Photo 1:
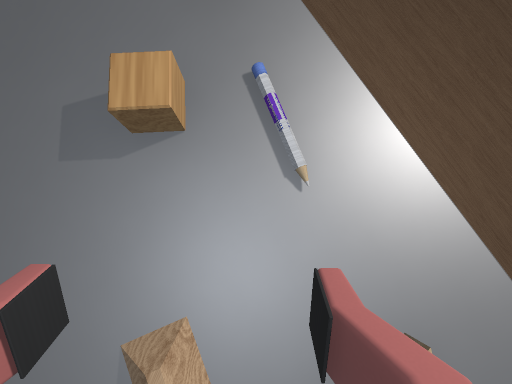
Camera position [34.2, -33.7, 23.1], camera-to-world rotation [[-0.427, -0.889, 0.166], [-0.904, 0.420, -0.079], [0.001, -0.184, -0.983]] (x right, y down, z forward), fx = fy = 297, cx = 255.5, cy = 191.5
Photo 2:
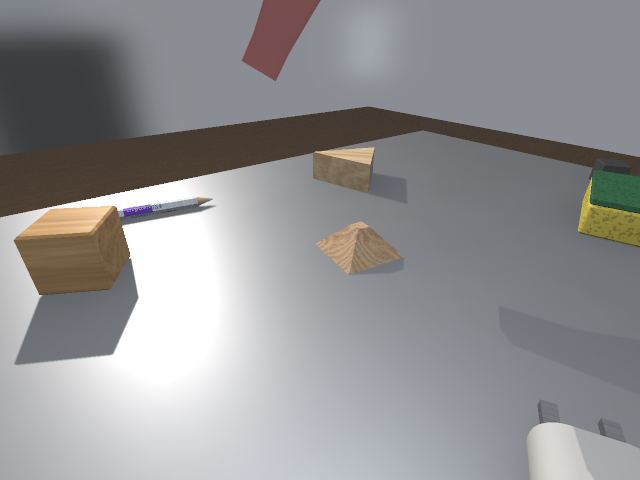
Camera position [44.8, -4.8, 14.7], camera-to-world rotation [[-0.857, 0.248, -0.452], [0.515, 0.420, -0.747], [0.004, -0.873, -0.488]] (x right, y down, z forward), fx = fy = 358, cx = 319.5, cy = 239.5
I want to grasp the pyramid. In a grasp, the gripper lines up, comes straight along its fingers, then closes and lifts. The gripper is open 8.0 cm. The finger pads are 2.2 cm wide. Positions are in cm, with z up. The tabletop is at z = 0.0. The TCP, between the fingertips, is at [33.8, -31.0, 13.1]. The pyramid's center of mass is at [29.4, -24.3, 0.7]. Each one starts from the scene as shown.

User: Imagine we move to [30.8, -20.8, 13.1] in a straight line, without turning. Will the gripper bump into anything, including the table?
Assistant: No

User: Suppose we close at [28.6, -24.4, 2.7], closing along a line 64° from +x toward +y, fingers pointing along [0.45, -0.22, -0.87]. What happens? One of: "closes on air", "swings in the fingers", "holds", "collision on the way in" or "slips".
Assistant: closes on air

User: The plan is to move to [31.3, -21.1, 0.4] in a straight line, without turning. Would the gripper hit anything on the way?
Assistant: Yes
